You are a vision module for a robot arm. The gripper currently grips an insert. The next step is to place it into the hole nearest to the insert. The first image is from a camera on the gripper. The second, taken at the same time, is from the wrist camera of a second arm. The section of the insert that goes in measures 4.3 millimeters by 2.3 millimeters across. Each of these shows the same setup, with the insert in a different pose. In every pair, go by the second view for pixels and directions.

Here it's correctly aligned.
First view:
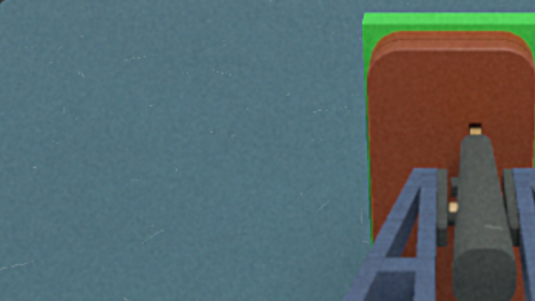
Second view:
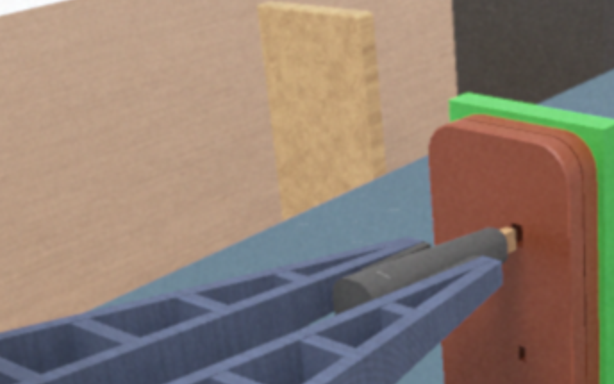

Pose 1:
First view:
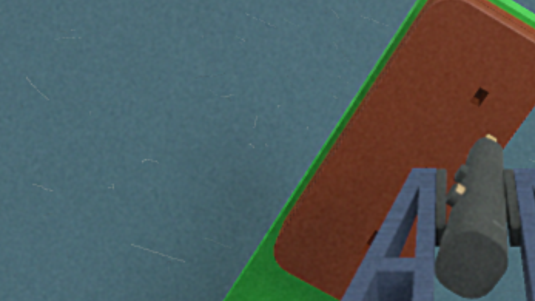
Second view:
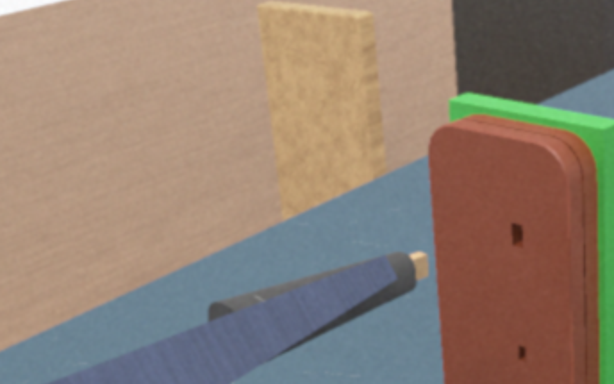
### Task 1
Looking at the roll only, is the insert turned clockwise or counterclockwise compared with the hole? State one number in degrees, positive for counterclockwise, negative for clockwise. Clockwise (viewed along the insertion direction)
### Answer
0
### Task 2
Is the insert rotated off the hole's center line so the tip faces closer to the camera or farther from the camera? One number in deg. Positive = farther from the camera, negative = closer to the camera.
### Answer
-4
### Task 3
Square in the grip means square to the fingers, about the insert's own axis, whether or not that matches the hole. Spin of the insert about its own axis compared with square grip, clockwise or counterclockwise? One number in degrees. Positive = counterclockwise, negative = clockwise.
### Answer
-32
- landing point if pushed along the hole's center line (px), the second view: (517, 221)
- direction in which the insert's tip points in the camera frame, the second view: [0.68, -0.34, 0.65]

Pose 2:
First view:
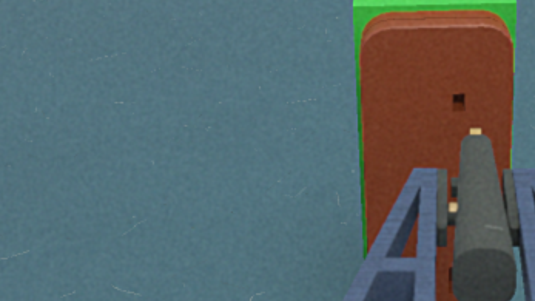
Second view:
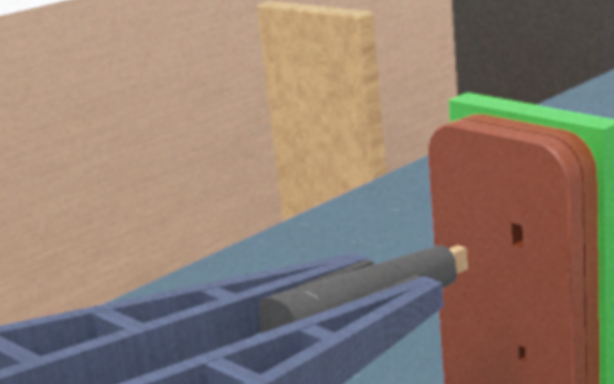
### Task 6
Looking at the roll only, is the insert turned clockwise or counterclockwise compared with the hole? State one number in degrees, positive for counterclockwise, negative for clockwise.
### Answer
0
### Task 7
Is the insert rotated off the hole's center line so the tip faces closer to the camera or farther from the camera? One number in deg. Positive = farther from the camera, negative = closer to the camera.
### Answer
-3
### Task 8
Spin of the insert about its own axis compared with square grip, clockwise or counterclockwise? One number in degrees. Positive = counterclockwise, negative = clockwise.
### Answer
0
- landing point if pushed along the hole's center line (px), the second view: (525, 228)
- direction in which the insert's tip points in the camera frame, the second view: [0.66, -0.35, 0.66]

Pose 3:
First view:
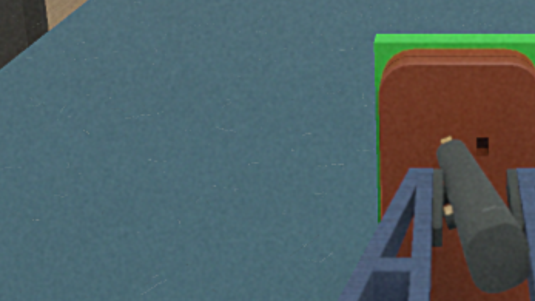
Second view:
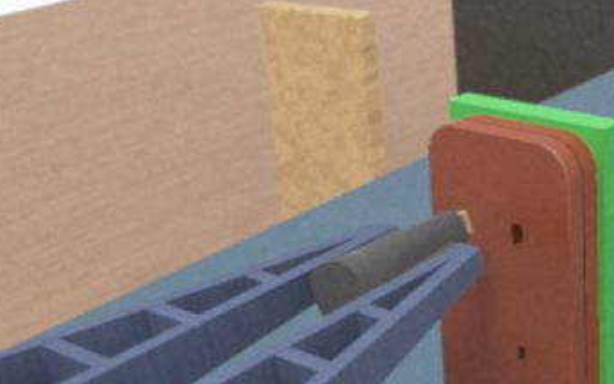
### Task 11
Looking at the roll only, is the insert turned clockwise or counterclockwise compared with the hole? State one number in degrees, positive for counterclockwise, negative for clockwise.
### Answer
17
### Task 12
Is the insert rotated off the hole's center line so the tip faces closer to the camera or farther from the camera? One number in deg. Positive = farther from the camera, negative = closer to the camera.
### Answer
10
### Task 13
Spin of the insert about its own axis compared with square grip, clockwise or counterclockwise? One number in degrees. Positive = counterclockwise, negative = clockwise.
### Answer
17
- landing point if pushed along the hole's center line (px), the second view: (486, 212)
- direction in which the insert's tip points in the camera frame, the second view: [0.46, -0.39, 0.80]

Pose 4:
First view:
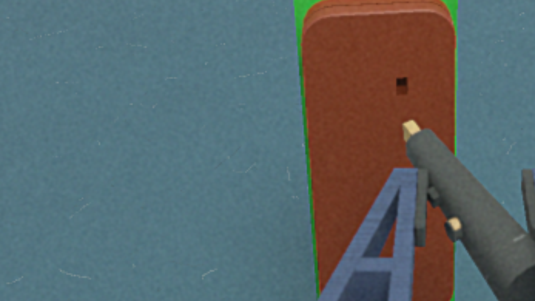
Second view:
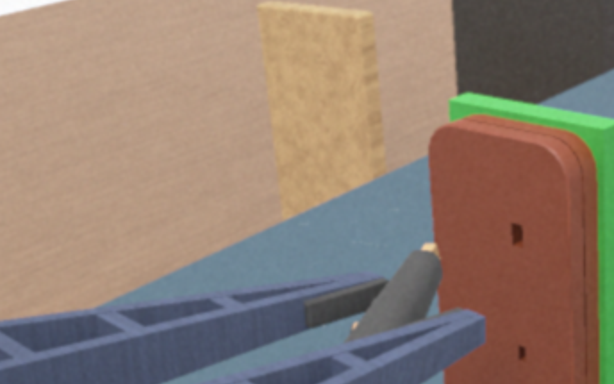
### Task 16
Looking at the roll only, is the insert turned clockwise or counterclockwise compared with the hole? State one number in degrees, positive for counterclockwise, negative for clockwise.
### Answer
3
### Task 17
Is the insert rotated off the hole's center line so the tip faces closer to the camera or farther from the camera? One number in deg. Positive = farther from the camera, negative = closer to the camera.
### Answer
17
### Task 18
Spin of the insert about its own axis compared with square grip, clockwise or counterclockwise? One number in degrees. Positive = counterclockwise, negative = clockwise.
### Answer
-1
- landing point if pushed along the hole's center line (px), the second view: (514, 216)
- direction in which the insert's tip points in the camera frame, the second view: [0.23, -0.59, 0.77]
